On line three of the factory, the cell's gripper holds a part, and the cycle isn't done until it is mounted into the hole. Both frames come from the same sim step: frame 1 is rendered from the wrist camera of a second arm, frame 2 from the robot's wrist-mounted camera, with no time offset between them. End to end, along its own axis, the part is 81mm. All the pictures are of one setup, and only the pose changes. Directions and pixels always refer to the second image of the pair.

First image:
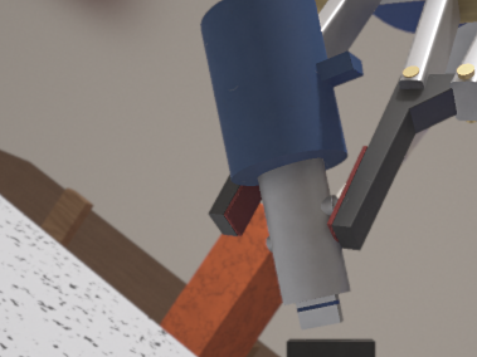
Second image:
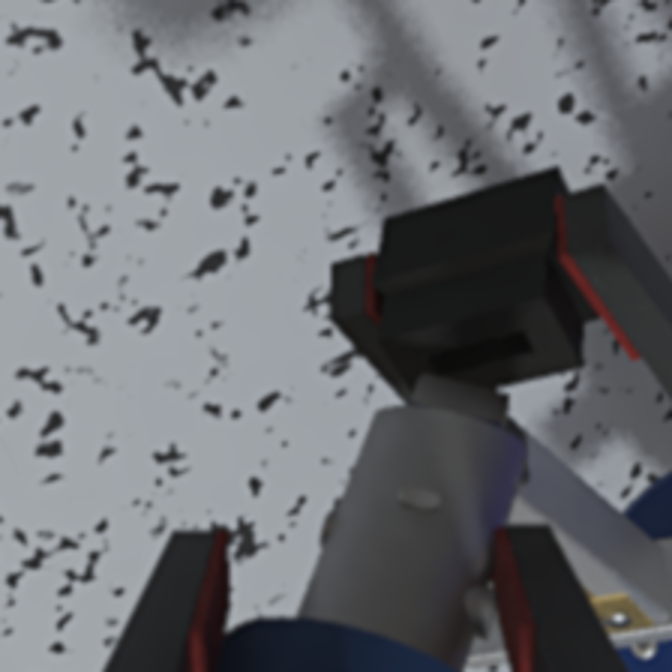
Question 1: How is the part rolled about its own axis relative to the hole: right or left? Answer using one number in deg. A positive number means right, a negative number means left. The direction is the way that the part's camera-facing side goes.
26
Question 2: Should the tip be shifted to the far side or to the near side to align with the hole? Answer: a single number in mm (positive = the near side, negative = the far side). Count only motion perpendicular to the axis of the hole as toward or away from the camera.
2.4
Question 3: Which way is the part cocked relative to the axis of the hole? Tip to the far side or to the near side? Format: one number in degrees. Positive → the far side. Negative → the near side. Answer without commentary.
-6
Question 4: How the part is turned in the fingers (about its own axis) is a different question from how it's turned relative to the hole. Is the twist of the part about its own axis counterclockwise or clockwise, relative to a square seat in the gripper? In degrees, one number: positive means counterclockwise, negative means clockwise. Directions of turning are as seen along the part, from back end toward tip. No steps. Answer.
2
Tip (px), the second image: [465, 388]

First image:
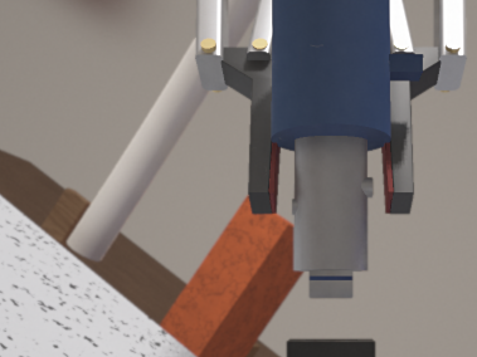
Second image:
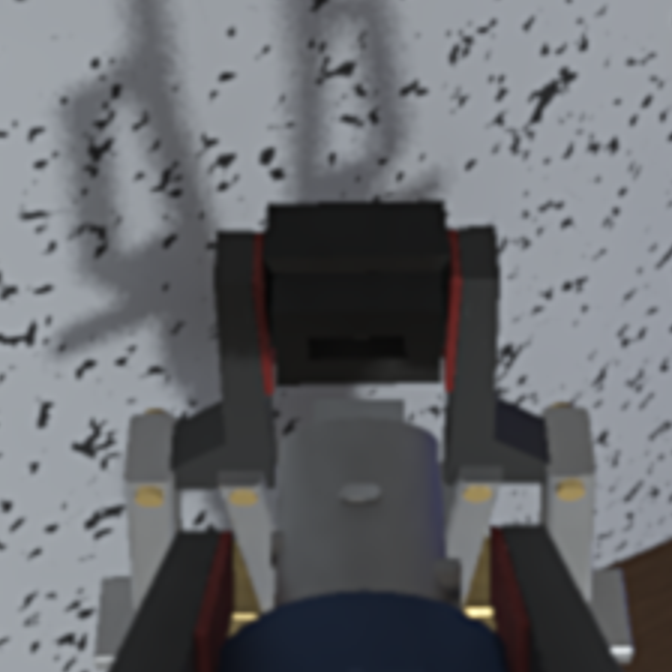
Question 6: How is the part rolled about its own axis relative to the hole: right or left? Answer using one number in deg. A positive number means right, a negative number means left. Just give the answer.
0
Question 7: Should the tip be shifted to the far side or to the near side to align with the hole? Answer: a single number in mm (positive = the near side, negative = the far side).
0.0
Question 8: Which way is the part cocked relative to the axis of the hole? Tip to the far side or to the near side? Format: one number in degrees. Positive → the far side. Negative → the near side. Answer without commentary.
0
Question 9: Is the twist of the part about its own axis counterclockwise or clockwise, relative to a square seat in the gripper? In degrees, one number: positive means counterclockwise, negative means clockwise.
0
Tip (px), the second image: [359, 405]

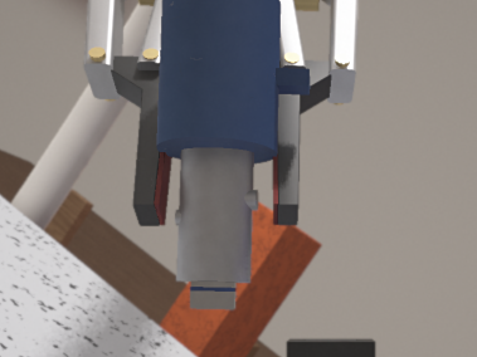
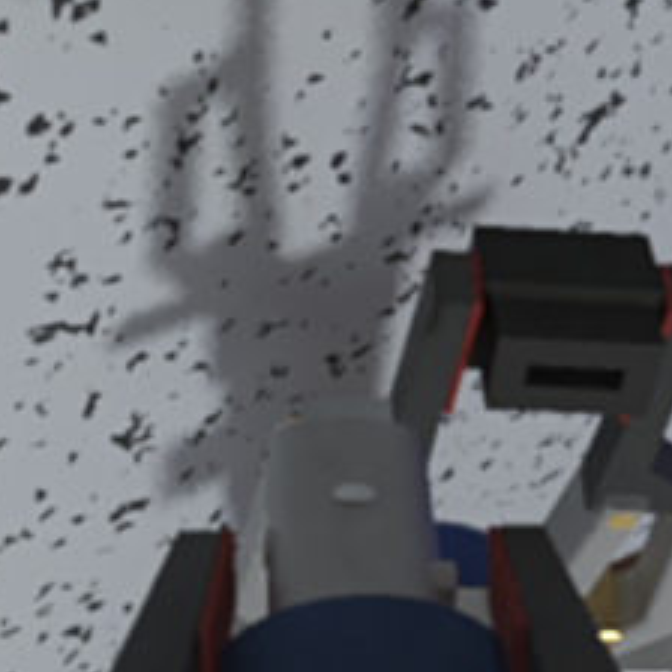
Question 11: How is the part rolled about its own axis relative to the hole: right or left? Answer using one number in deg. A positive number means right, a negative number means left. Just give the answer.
-1
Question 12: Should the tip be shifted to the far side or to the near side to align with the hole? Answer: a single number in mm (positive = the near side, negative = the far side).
-8.0
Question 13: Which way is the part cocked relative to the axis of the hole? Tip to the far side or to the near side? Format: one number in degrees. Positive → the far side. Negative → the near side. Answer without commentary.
-1
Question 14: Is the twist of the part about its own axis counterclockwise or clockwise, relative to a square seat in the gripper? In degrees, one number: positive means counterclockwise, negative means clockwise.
-5
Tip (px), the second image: [344, 403]

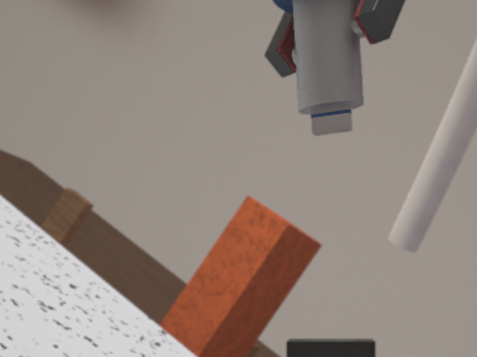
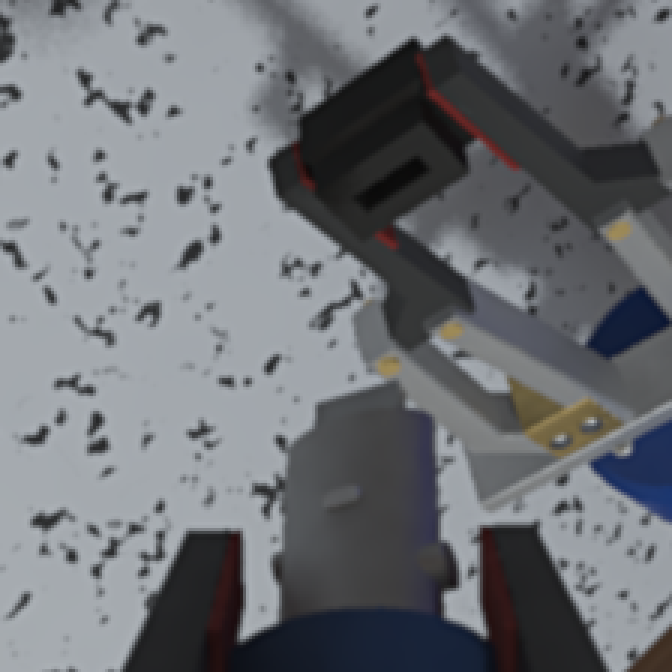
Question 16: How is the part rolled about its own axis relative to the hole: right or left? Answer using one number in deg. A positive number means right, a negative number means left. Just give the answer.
15
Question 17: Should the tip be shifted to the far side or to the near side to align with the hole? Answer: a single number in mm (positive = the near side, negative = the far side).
-10.6
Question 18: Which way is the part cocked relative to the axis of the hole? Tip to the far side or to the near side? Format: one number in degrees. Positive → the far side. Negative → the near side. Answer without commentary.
-2
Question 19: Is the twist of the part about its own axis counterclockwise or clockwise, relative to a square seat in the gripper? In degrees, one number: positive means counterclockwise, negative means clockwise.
23
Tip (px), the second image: [360, 395]

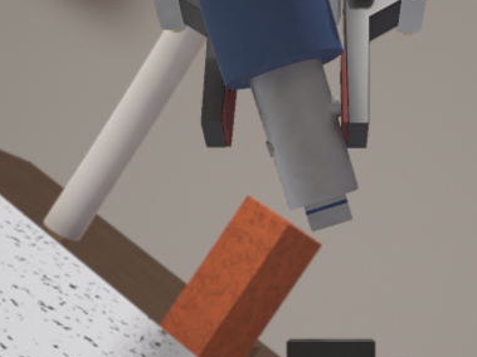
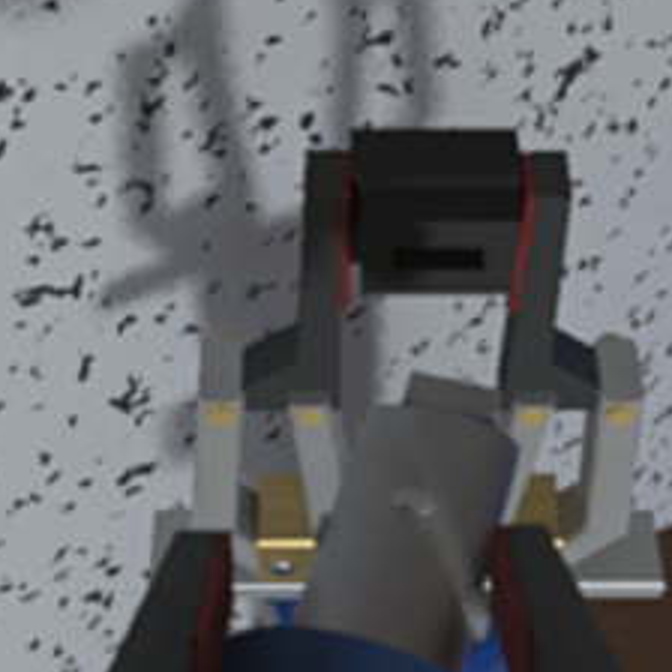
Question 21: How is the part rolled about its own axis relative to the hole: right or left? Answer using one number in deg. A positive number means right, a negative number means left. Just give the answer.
0
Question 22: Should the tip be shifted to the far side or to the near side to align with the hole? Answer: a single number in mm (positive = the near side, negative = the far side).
-3.2
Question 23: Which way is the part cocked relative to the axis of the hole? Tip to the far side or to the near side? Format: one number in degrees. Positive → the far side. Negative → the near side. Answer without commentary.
-11
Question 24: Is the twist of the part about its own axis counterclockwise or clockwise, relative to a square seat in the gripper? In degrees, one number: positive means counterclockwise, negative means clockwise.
1
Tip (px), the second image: [456, 384]

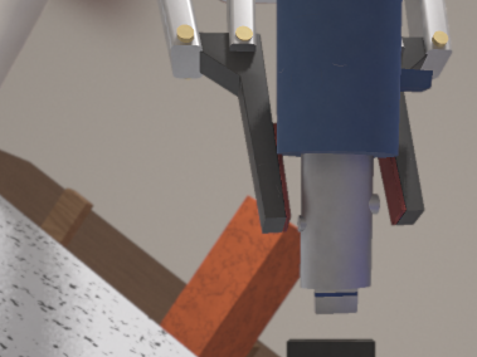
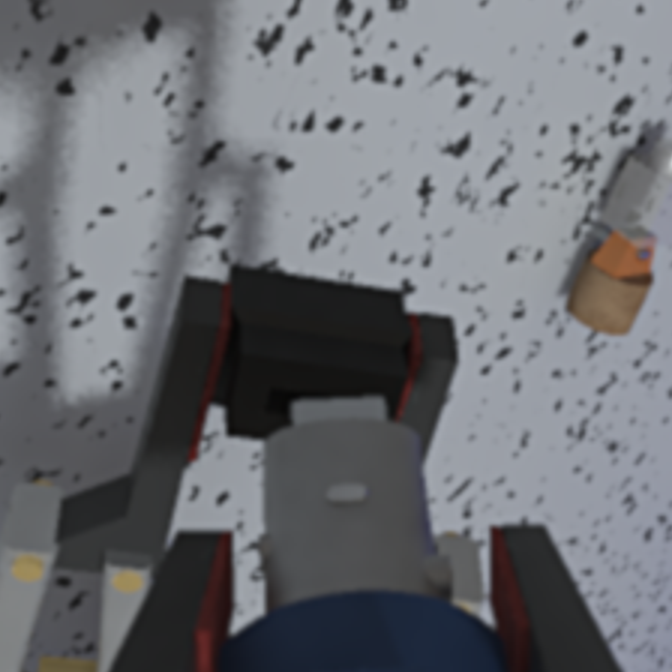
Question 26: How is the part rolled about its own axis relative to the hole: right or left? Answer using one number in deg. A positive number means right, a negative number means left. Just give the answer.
-14
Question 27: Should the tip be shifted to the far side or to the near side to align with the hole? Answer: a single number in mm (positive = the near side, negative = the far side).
-4.1
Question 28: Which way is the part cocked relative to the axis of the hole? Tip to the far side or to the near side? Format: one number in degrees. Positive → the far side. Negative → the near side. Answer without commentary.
-11
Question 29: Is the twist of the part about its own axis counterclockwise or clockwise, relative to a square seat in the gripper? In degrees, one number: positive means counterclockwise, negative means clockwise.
0
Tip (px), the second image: [338, 405]
